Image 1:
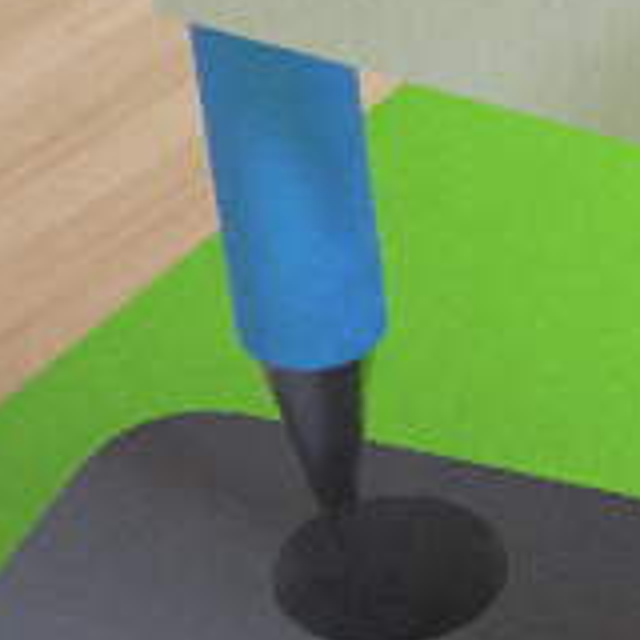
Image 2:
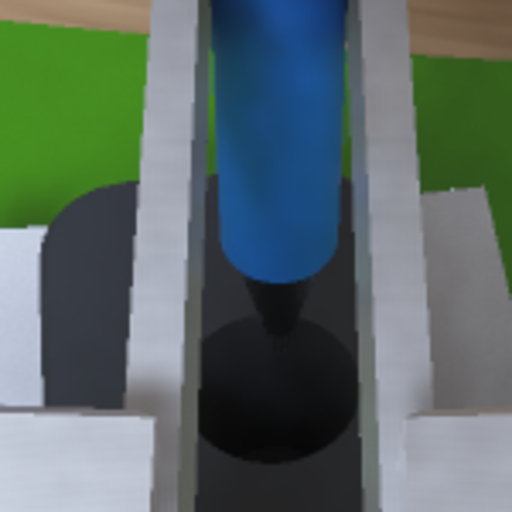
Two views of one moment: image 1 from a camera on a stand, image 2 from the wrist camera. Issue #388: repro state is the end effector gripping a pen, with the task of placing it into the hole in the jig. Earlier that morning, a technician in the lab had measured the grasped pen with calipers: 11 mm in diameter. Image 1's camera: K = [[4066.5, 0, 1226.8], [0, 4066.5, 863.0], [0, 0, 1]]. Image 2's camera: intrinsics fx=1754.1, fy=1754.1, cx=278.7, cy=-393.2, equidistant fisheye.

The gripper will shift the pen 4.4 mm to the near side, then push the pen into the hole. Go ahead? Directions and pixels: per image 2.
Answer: Yes. It's already straight, so go ahead.
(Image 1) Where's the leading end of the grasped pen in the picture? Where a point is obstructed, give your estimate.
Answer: (343, 547)
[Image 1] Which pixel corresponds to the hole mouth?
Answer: (390, 570)
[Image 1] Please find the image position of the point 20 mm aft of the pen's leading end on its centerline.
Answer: (314, 335)
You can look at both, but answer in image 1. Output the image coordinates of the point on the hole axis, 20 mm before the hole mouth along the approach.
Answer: (360, 360)
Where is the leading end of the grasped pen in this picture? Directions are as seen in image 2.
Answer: (279, 349)
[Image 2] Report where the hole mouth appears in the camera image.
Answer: (271, 386)
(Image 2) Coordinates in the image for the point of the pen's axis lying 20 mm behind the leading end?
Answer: (279, 240)
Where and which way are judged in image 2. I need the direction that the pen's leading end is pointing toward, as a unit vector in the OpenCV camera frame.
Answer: [0.00, 0.82, 0.57]
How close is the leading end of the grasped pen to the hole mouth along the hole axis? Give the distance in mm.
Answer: 0.2 mm
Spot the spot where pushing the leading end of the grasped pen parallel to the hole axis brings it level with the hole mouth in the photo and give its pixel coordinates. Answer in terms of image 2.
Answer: (279, 350)
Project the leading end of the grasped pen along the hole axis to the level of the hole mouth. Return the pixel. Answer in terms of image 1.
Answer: (344, 548)
